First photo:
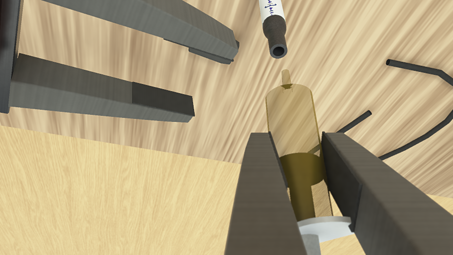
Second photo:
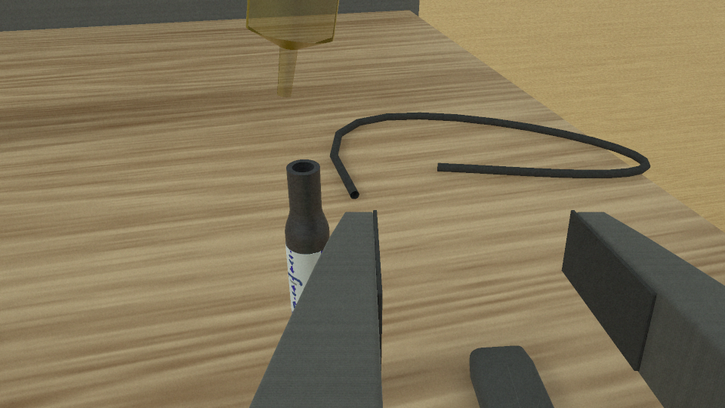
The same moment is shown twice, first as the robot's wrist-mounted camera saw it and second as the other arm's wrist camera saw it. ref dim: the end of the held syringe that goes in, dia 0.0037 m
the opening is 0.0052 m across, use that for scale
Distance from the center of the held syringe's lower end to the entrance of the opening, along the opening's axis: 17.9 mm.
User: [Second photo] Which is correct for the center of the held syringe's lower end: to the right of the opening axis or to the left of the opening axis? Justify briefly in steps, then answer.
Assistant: Tip at [284, 95], opening at [303, 167]
Gap along the axis ≈ 17.9 mm
Pushed straight in, it lands at [289, 169]
Its miss has a component of 13.3 px to the left
Scale that way ≈ 4.35 px/mm
Offset = 13.3 / 4.35 = 3.1 mm
So: left
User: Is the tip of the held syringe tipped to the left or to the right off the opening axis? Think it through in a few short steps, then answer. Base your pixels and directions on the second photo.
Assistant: Tip at [284, 95]
10 mm back along its center line: [288, 47]
If it were straight, that would be at [280, 48]
The difference has a component of 8.6 px to the right
At about 4.96 px/mm, that's 8.6 / 4.96 = 1.7 mm
Its rear end leans asin(1.7 / 10) = 10° that way, so its tip points to the left
So: left
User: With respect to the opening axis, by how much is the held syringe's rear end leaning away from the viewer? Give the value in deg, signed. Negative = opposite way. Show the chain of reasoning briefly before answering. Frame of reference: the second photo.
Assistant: If it were straight, the held syringe would be seen about 69° from end-on
It's seen about 74° from end-on
Its rear end leans 74 - 69 = 5° away from the viewer, so its tip points toward the viewer
So: 5
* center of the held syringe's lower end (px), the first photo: [285, 71]
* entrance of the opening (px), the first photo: [278, 51]
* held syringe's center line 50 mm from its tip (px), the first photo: [300, 191]
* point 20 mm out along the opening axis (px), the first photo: [283, 81]
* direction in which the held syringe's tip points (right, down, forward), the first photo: [-0.01, -0.86, 0.51]
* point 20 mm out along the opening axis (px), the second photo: [297, 83]
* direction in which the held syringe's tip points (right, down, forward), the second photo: [-0.16, 0.88, 0.44]
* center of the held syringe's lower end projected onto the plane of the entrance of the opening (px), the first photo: [280, 45]
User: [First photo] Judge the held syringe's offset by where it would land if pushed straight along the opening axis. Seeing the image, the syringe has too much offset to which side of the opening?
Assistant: The right
